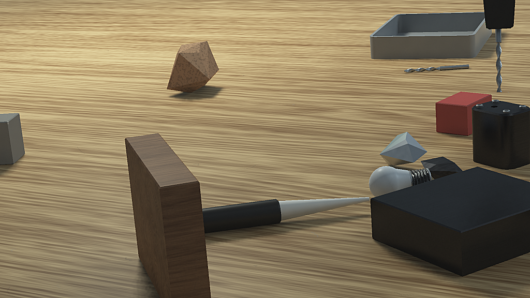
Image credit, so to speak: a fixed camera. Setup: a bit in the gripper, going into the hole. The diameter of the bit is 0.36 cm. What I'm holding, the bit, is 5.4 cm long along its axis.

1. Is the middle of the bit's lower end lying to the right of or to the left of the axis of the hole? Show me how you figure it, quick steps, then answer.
Leading end at (499, 92), hole at (494, 106)
Gap along the axis ≈ 8.9 mm
Pushed straight in, it lands at (499, 106)
Its miss has a component of 5.3 px to the right
Scale that way ≈ 1.69 px/mm
Offset = 5.3 / 1.69 = 3.1 mm
Answer: right
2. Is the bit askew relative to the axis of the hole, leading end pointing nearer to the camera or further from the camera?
nearer
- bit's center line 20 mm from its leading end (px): (498, 59)
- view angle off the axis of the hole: 76°
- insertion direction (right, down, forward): [0.08, 0.96, 0.28]
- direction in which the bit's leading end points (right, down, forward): [0.00, 1.00, -0.08]
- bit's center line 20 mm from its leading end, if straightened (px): (498, 59)
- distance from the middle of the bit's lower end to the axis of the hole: 3.2 mm
